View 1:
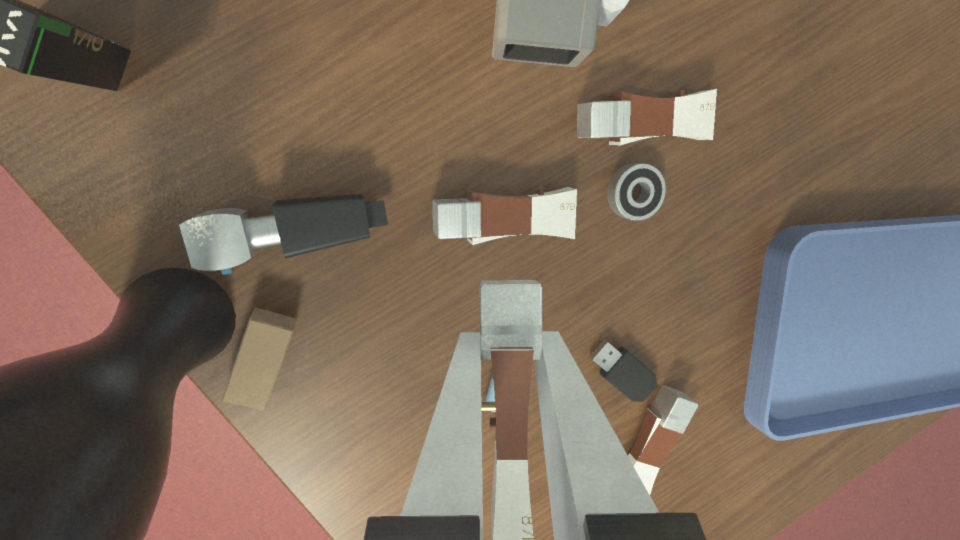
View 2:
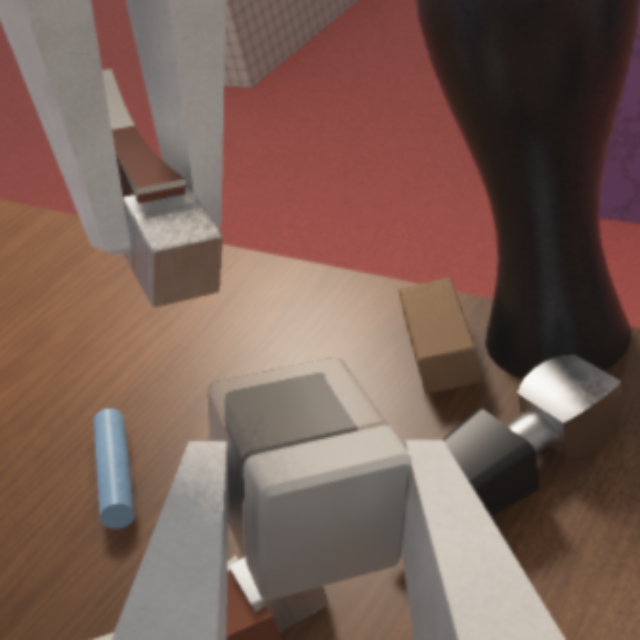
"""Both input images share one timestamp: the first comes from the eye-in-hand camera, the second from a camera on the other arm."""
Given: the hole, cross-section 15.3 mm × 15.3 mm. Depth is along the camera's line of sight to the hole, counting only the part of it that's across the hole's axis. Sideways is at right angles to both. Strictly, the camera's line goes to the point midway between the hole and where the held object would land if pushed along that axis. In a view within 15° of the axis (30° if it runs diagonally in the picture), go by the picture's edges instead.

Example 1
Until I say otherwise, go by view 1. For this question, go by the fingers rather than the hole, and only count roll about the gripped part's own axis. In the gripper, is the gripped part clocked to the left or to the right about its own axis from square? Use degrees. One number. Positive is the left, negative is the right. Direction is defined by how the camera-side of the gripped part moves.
+1
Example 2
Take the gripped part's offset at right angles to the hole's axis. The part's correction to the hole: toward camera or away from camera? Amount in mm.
Toward camera, 3.7 mm.
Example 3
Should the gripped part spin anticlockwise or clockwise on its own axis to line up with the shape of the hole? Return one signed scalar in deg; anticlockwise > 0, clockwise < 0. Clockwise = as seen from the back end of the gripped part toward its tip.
-1
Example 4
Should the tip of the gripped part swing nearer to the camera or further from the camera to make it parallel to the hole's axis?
nearer
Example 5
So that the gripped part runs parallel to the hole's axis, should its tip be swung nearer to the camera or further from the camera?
nearer
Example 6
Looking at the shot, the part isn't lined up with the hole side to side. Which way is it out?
Left
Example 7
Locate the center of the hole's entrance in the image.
(539, 54)
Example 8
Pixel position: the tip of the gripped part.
(509, 282)
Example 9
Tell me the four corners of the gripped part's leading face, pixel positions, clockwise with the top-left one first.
(481, 280), (534, 280), (540, 283), (481, 284)
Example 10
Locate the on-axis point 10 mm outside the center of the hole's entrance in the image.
(534, 101)
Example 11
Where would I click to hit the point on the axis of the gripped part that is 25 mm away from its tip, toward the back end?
(510, 379)
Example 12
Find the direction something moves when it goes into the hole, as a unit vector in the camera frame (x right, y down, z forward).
[0.09, -0.97, -0.21]
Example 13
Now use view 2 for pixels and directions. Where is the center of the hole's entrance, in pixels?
(275, 423)
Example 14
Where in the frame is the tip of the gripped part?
(188, 272)
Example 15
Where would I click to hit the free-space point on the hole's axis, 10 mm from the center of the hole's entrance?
(254, 385)
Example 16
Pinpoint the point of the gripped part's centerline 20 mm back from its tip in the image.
(153, 216)
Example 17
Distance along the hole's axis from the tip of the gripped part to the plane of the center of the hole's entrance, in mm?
53.8 mm
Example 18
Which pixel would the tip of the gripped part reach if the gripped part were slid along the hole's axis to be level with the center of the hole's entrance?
(280, 441)
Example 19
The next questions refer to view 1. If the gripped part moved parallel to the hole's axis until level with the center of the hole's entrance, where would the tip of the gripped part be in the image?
(533, 57)
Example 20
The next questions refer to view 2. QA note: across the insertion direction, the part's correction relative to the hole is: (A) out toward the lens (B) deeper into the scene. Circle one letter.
A
